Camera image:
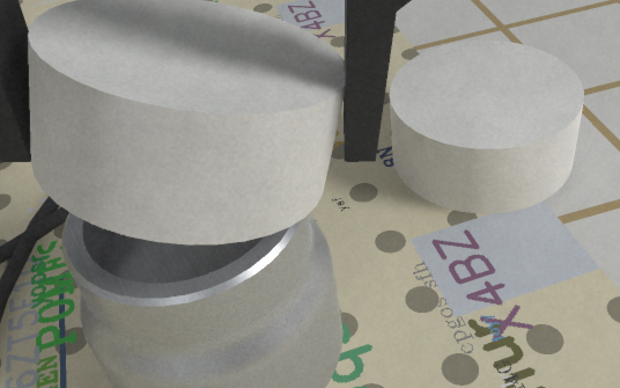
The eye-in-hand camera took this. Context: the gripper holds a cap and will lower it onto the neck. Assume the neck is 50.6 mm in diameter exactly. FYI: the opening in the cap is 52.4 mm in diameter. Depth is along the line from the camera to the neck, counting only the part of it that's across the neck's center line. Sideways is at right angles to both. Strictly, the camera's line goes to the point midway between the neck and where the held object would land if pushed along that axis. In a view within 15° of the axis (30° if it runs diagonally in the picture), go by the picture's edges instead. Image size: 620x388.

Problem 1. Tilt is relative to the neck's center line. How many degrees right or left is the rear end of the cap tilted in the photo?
20° right.

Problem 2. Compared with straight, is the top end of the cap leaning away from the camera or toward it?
Away

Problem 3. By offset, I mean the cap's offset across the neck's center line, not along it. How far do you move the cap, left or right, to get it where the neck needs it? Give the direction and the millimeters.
3.1 mm left

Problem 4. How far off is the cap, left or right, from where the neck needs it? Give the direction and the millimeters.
3.1 mm right
